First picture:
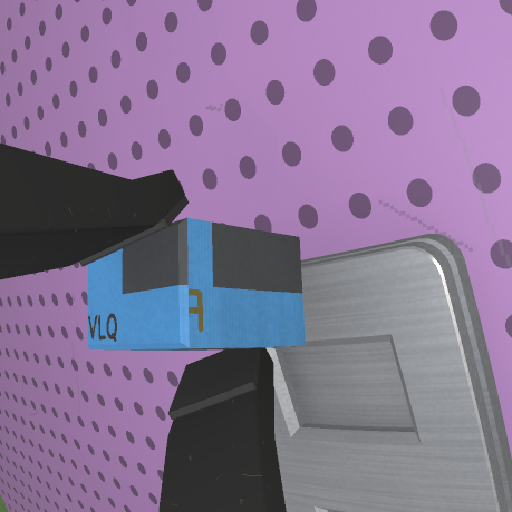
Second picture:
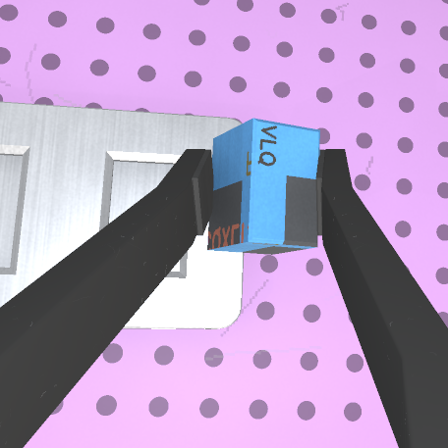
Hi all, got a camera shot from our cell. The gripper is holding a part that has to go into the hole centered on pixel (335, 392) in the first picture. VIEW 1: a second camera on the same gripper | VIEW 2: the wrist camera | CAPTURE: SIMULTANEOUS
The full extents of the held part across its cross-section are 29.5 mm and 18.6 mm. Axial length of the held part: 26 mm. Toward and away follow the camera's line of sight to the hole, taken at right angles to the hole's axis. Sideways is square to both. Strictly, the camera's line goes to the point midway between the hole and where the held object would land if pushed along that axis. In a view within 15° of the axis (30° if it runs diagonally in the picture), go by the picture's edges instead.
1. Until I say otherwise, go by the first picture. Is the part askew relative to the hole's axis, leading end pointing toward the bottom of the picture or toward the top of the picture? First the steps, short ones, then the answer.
Leading end at (246, 299)
20 mm back along its center line: (156, 293)
If it were straight, that would be at (162, 335)
The difference has a component of 38.4 px toward the top of the picture
At about 6.03 px/mm, that's 38.4 / 6.03 = 6.4 mm
Its tail end leans asin(6.4 / 20) = 19° that way, so its leading end points toward the bottom of the picture
=> Down
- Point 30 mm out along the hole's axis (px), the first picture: (230, 464)
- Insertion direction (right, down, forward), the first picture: [0.65, -0.14, 0.75]
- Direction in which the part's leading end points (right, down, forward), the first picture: [0.70, 0.20, 0.69]
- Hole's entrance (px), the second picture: (145, 214)
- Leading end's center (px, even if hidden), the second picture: (241, 197)
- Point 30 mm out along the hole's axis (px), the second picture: (141, 193)
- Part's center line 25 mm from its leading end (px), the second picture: (286, 183)
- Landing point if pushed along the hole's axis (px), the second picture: (237, 205)
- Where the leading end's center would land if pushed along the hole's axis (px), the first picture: (288, 280)

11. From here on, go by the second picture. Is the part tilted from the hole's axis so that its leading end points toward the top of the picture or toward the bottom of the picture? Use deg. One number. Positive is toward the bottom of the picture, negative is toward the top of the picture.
-1
